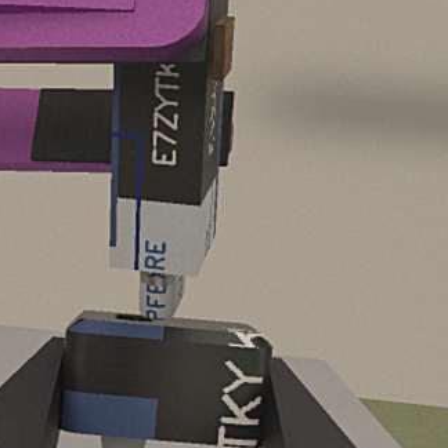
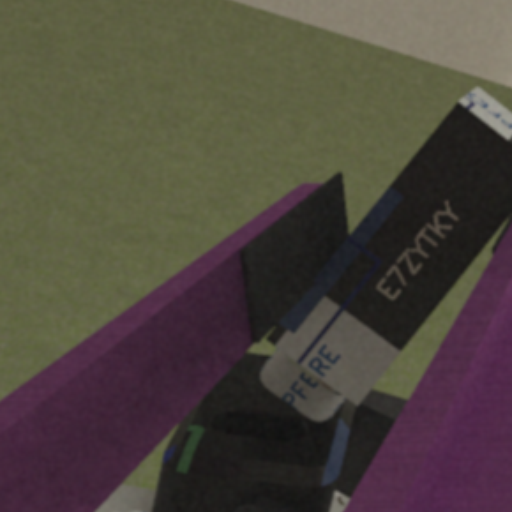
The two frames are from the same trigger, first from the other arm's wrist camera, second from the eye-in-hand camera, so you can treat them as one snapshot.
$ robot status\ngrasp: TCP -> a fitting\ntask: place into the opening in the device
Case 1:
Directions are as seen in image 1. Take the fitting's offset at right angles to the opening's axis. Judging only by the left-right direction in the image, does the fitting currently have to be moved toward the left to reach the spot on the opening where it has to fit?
Yes
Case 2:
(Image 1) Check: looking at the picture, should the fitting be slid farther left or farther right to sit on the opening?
Farther left
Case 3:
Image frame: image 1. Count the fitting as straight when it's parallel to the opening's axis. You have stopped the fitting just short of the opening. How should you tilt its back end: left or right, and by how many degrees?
Right, 2.8°
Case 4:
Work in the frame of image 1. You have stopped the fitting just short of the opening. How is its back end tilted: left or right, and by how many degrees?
Left, 2.8°
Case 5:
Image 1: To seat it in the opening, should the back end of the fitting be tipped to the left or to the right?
right
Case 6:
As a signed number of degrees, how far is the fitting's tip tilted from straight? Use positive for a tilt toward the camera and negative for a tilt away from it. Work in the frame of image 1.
-22.8°
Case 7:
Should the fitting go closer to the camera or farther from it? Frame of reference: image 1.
Farther
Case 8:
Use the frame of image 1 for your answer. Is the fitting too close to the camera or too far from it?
Too close
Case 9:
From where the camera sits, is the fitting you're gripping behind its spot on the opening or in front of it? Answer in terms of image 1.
In front
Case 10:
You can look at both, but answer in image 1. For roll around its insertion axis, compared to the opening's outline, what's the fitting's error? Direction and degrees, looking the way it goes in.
Clockwise 12.7°
